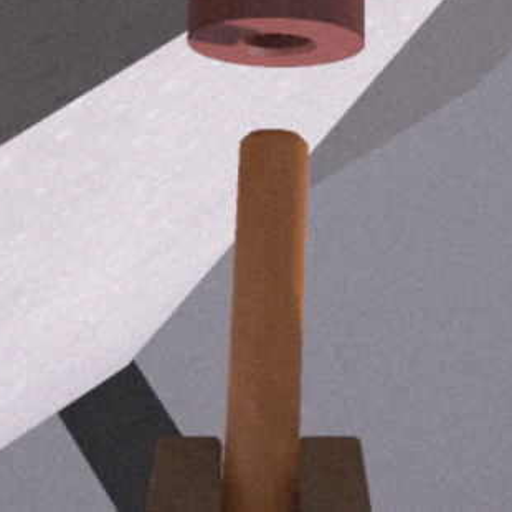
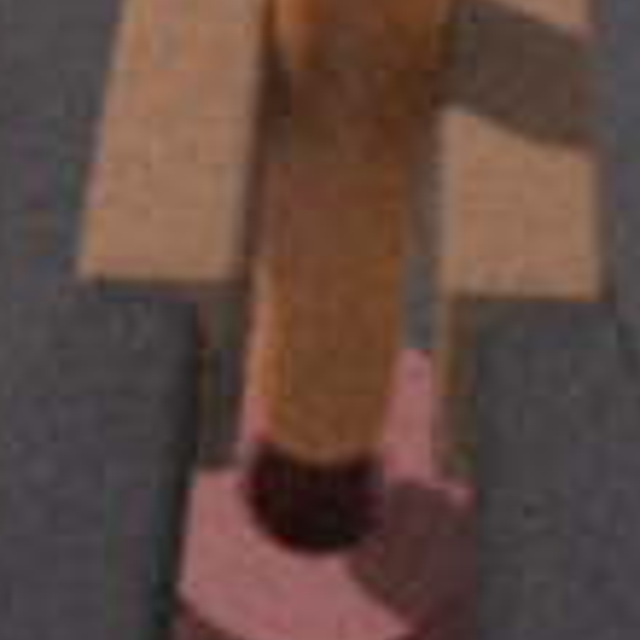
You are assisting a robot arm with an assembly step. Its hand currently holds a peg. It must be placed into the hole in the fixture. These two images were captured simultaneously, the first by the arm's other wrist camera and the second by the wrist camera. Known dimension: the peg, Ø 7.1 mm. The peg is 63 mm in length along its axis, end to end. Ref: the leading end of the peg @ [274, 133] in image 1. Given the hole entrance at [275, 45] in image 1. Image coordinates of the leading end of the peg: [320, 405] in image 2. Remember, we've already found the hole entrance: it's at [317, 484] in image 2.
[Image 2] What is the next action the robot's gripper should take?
It's lined up and straight, so push it straight in.
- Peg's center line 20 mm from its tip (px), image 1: [266, 334]
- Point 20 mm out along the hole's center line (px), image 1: [272, 237]
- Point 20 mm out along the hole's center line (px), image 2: [325, 316]
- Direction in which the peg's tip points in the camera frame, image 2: [-0.04, 0.59, 0.80]
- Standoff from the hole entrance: 9.5 mm
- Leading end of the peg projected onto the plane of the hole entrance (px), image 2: [317, 481]
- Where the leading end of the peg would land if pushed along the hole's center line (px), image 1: [276, 45]
